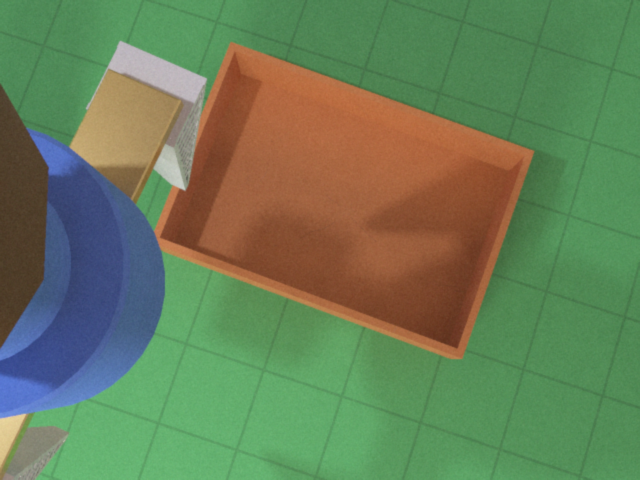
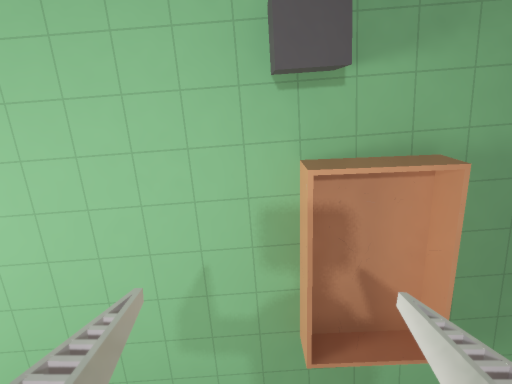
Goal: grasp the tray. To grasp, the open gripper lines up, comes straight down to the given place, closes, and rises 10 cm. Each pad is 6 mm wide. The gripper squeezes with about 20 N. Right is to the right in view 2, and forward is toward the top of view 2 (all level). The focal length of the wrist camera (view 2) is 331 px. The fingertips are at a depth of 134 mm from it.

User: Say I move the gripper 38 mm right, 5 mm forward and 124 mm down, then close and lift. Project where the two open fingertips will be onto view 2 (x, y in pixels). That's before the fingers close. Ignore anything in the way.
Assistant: [244, 195] and [379, 198]

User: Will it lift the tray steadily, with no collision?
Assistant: Yes.
